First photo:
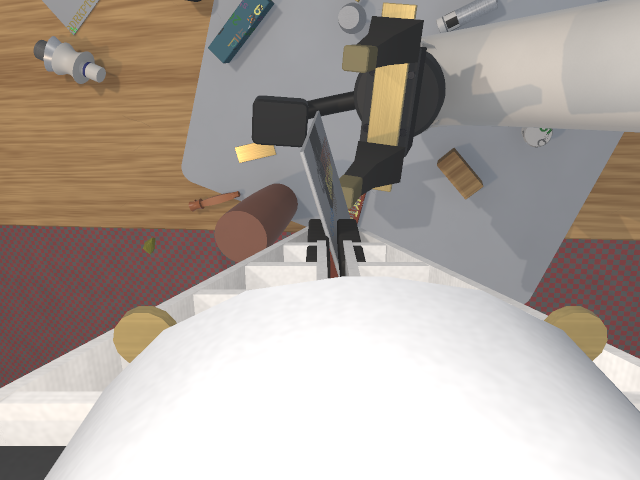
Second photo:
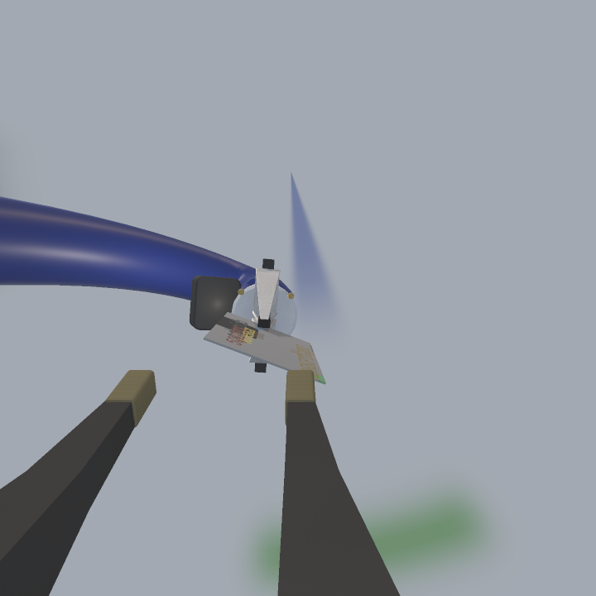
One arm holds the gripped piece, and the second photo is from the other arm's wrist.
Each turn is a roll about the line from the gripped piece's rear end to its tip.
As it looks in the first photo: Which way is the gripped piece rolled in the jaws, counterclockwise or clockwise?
Counterclockwise
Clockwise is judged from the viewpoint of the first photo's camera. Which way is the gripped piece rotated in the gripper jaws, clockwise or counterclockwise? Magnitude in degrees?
Counterclockwise, 16.7°
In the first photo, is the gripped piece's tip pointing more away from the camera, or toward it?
Away
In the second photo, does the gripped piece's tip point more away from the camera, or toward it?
Toward
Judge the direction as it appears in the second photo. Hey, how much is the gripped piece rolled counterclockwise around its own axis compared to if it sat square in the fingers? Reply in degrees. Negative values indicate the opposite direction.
-16.7
